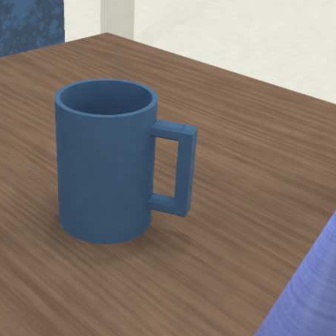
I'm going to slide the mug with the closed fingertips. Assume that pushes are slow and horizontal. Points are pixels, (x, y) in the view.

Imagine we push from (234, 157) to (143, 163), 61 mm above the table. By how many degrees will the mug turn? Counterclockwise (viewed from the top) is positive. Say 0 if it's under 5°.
-24
